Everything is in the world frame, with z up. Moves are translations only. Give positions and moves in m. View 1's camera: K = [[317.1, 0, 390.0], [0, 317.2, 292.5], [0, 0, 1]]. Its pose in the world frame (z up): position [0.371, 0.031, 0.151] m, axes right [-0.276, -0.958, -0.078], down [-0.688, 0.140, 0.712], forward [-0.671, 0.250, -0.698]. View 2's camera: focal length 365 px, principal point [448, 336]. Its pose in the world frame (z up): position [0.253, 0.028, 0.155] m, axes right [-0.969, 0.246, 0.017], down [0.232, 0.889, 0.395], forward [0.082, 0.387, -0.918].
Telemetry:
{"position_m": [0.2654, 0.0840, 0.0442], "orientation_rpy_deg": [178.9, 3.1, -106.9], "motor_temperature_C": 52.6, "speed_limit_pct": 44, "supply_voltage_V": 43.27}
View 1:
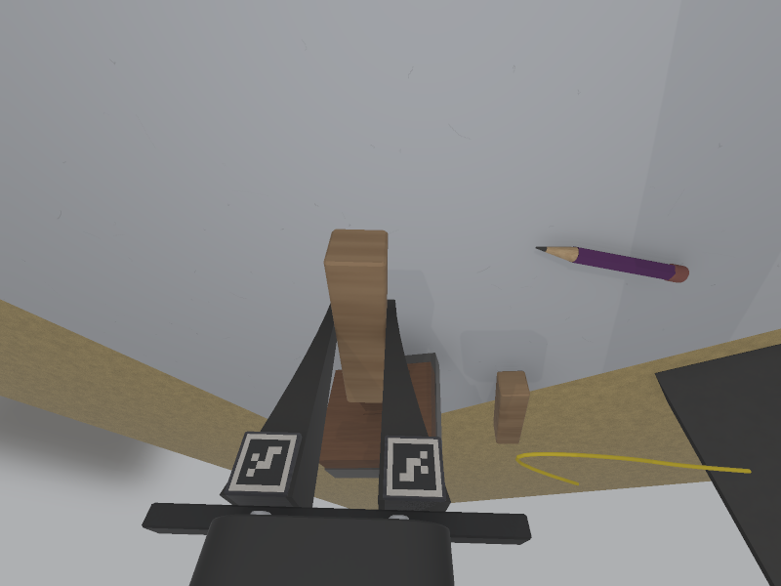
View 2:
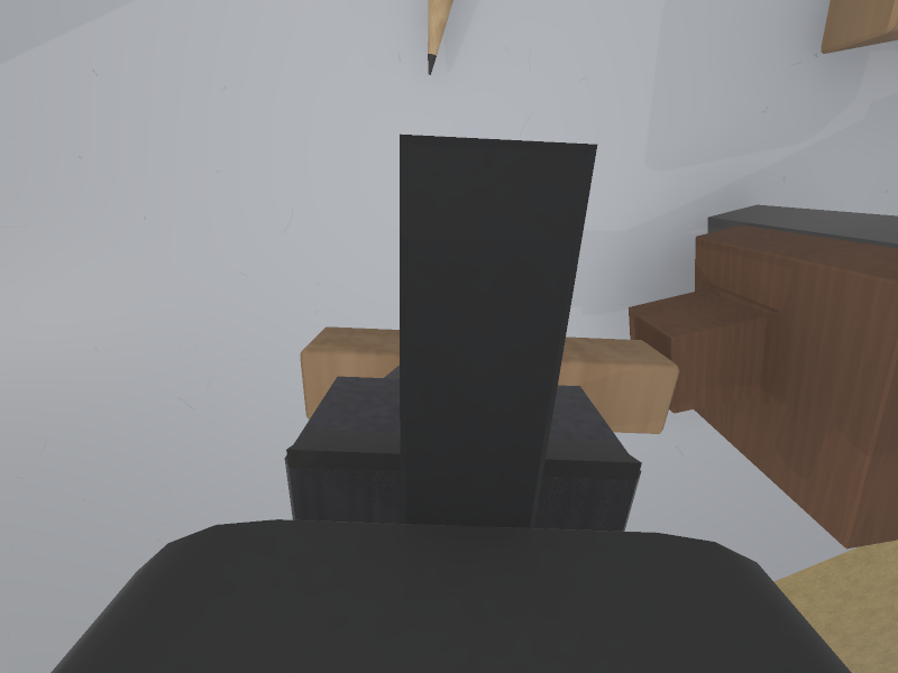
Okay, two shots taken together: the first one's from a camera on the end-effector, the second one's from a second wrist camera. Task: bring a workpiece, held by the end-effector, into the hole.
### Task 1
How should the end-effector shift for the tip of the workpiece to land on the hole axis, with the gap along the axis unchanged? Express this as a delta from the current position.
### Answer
[0.0000, -0.0013, -0.0139]

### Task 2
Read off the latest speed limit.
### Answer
44%
